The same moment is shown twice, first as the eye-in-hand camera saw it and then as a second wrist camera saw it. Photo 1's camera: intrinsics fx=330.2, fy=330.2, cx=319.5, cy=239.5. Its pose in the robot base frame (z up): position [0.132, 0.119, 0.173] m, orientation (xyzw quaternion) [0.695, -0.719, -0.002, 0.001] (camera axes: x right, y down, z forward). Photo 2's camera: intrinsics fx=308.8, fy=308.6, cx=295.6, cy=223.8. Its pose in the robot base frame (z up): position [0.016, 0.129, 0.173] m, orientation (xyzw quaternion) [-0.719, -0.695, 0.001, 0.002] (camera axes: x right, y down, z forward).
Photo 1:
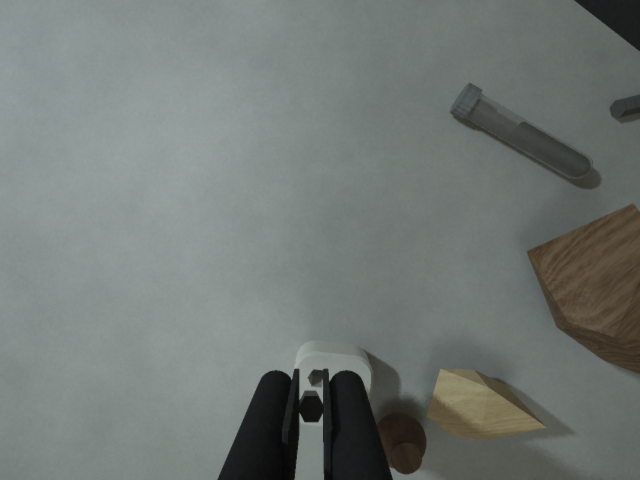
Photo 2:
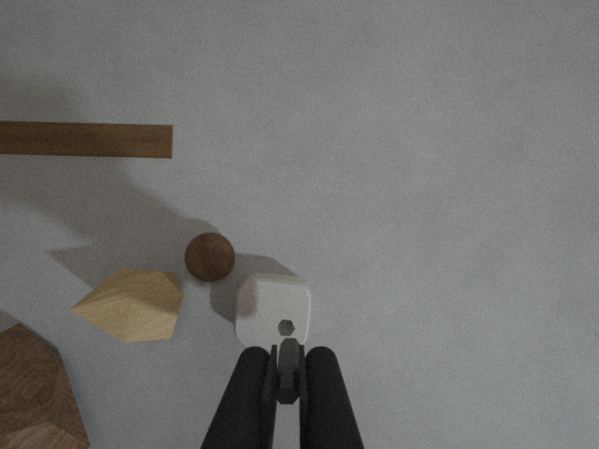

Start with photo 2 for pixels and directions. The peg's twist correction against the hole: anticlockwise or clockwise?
The twist correction is clockwise.
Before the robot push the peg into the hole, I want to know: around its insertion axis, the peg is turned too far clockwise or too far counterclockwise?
Too far counterclockwise
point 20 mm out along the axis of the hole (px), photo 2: (284, 343)
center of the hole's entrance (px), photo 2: (285, 328)
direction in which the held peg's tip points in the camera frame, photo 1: [-0.04, 0.35, 0.93]
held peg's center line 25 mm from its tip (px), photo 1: (311, 408)
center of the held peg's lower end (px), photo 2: (290, 345)
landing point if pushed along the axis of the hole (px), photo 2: (291, 328)
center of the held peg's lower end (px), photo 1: (310, 401)
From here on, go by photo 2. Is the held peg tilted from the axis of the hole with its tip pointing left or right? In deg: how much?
right, 1°
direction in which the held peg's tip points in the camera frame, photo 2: [0.04, -0.35, 0.93]
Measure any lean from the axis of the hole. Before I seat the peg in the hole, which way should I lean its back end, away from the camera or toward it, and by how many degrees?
Toward the camera, by 21 degrees.
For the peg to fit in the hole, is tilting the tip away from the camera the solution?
Yes
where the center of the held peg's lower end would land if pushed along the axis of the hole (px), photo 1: (311, 378)
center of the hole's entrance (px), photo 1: (317, 378)
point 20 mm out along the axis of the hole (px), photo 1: (317, 399)
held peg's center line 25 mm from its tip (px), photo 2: (286, 395)
